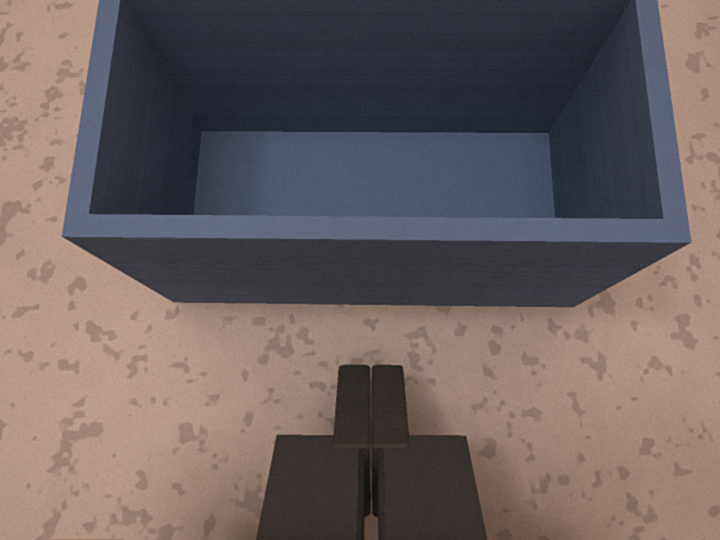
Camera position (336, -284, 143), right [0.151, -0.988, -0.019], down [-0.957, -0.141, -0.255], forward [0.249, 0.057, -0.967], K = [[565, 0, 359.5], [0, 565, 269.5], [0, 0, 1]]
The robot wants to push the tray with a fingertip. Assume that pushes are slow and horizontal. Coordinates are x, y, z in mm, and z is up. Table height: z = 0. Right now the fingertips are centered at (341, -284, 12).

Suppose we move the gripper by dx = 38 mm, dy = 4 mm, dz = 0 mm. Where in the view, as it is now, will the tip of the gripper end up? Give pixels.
(378, 236)

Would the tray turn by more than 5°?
No.
